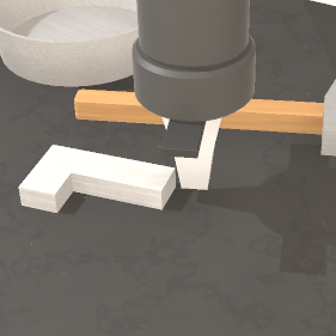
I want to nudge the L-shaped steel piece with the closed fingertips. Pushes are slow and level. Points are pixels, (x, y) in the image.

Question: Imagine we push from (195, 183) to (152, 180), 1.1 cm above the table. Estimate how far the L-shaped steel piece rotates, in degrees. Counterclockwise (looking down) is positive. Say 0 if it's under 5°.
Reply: 0
